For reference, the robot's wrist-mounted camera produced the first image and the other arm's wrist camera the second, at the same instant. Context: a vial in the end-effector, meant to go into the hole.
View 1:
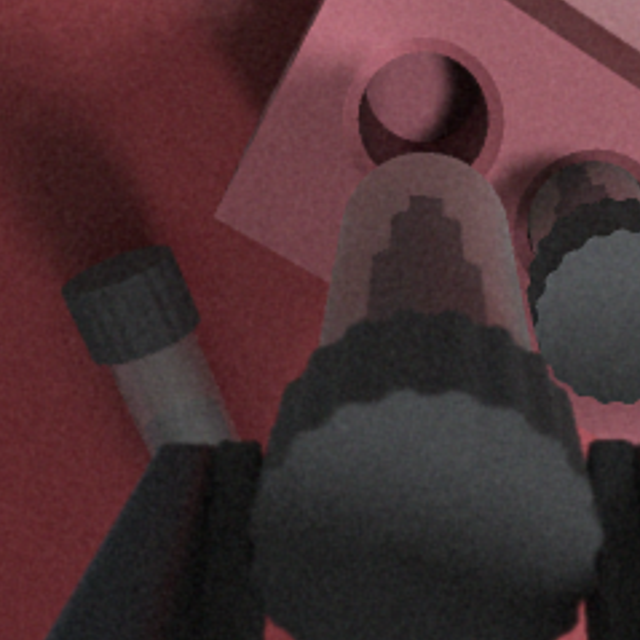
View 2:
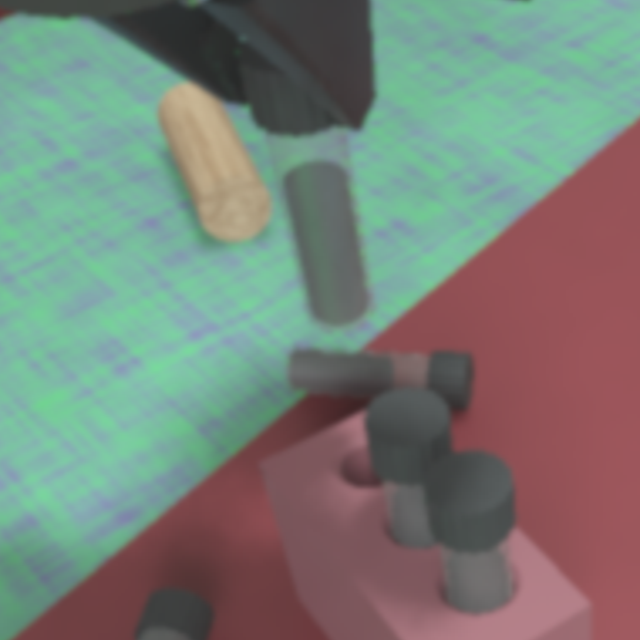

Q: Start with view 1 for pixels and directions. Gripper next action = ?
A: It's lined up and straight, so guide it straight in.
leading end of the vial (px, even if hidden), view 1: (424, 235)
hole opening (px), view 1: (423, 124)
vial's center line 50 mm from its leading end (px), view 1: (425, 502)
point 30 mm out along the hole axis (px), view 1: (424, 194)
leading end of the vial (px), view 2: (341, 312)
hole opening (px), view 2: (370, 461)
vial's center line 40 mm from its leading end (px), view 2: (306, 133)
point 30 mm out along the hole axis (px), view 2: (351, 362)
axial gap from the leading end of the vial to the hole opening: 43.4 mm
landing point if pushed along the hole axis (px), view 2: (370, 461)
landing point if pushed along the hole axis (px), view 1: (423, 124)
